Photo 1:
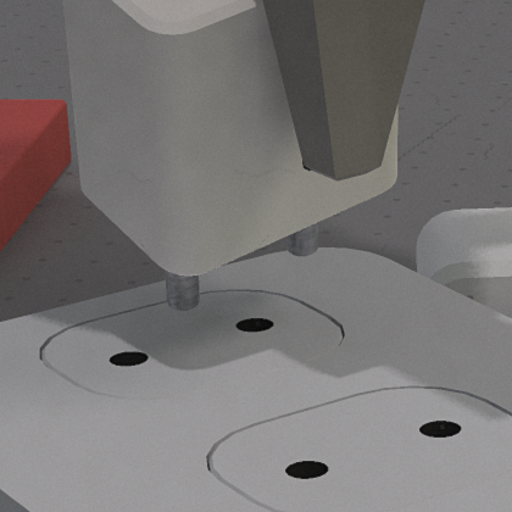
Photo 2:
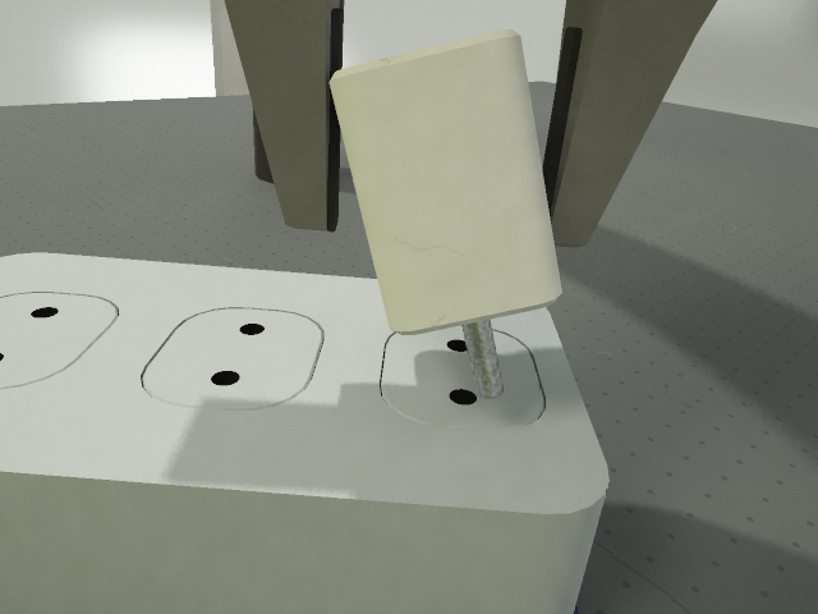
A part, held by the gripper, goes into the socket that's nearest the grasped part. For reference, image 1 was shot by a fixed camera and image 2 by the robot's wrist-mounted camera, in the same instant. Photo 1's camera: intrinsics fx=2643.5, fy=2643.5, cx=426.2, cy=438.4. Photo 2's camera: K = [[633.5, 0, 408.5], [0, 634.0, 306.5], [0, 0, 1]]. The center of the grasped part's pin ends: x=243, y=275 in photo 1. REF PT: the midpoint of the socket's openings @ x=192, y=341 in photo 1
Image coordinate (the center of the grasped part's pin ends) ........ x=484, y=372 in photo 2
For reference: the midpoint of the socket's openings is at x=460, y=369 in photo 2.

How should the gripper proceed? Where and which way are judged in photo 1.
Swing the part's back end 19 degrees away from the camera, pivoting on its bottom. Turn it 2 degrees clockwise, as seen from its back end. Move the part 7 mm left and 8 mm towards the camera. Then guide it straight in.
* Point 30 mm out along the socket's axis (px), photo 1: x=177, y=121
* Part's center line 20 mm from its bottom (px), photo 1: x=238, y=155
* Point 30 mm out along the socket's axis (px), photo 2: x=479, y=223
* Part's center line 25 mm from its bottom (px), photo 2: x=456, y=235
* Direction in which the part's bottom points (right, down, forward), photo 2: [0.22, 0.94, 0.28]
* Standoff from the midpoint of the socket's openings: 6 mm
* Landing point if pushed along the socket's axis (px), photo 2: x=480, y=400
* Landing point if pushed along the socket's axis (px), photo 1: x=246, y=317
